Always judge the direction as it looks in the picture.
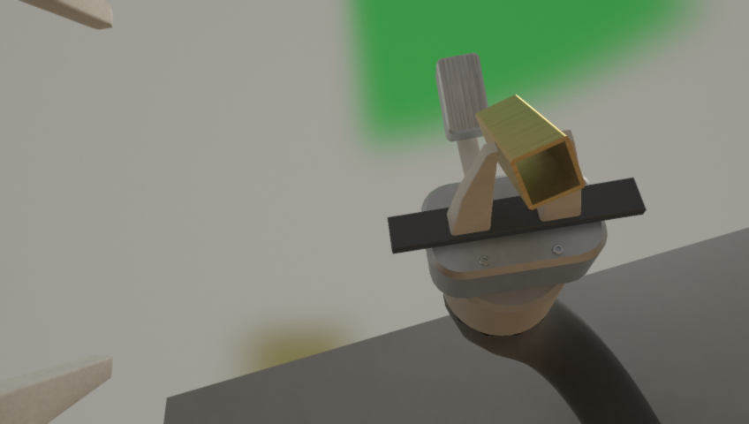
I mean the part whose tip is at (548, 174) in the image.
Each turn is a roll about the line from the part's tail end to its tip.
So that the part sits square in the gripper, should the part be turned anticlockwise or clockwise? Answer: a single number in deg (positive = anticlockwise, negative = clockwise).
-16.1
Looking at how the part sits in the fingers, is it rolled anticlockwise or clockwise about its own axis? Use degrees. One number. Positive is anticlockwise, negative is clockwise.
+16.1
